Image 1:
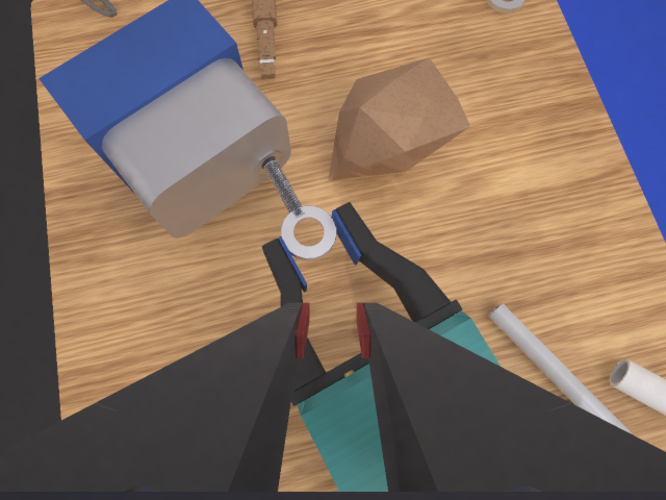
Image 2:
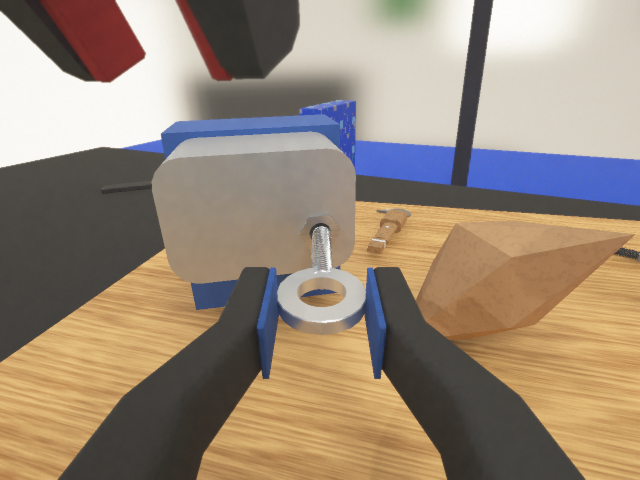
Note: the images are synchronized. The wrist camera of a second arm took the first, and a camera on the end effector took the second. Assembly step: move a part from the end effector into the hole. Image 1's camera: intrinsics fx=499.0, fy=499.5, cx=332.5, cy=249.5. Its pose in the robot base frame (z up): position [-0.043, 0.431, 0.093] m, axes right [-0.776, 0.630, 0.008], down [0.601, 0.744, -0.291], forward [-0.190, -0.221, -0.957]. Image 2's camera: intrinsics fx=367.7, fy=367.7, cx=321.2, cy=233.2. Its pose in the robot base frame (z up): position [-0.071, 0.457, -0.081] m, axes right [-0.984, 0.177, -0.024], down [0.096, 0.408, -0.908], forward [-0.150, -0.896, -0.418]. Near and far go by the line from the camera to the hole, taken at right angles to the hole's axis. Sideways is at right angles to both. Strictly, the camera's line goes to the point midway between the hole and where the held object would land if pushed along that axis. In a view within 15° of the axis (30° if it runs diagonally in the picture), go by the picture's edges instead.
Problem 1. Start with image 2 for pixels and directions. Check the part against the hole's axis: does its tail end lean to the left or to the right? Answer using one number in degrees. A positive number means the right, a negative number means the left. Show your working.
Tip at (321, 234)
50 mm back along its center line: (321, 312)
If it were straight, that would be at (351, 303)
The difference has a component of 31.2 px to the left
At about 3.37 px/mm, that's 31.2 / 3.37 = 9.3 mm
Its tail end leans asin(9.3 / 50) = 11° that way, so its tip points to the right
So: -11
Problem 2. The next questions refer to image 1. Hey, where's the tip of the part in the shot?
(270, 164)
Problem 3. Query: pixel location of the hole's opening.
(268, 162)
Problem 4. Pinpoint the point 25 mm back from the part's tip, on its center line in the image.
(292, 204)
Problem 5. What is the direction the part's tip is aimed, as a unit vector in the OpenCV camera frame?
[-0.48, -0.85, 0.20]
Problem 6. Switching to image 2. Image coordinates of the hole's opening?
(320, 233)
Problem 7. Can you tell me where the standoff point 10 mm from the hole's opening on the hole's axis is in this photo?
(324, 243)
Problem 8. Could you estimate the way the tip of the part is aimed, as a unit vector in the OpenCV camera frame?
[0.00, -0.47, 0.89]
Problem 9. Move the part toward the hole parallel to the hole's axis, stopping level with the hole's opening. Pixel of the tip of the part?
(320, 232)
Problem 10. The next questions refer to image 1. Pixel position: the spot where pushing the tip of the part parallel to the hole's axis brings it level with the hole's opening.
(268, 162)
